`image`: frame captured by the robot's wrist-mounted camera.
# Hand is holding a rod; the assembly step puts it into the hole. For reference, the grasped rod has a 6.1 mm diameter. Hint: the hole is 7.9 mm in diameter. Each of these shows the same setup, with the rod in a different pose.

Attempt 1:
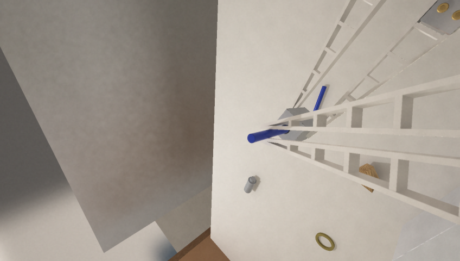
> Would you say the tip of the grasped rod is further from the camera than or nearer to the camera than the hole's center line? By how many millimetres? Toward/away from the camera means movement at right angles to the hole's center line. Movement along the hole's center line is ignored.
nearer, 0.6 mm

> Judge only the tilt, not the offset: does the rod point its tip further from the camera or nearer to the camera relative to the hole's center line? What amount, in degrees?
0°
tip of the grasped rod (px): [285, 129]
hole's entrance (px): [285, 129]
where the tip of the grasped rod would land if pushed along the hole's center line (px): [285, 129]
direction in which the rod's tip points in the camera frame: [0.61, -0.12, 0.78]

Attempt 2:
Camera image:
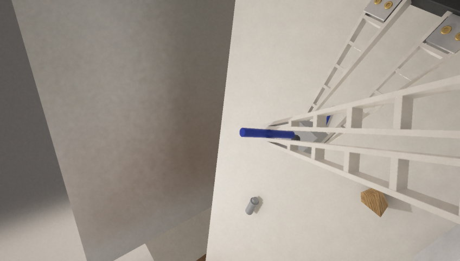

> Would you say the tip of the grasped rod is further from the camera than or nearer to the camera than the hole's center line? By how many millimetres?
nearer, 1.5 mm

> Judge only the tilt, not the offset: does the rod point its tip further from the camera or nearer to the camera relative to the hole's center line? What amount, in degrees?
nearer, 13°
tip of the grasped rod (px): [291, 134]
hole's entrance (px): [295, 139]
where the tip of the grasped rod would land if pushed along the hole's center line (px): [297, 134]
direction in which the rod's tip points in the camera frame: [0.79, 0.04, 0.62]

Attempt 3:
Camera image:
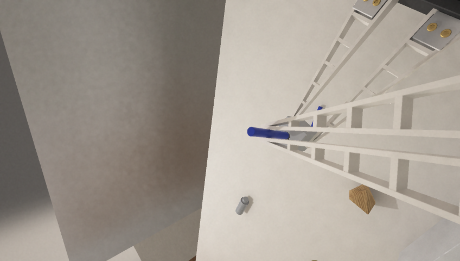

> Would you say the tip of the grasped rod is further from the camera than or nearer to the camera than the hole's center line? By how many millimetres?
nearer, 1.2 mm

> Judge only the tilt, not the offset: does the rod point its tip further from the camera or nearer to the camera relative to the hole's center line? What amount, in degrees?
nearer, 2°
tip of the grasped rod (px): [285, 135]
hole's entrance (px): [285, 136]
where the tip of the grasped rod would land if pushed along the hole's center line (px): [286, 135]
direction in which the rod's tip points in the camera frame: [0.62, 0.06, 0.78]

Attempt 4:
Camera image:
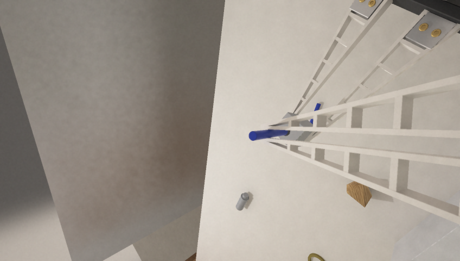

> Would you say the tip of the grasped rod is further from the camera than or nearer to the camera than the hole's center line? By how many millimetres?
nearer, 2.7 mm

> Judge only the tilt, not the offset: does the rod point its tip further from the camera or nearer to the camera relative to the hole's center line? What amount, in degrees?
0°
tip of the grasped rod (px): [284, 131]
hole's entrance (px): [285, 131]
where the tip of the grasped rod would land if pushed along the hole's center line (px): [288, 131]
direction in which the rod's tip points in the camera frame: [0.58, -0.06, 0.81]
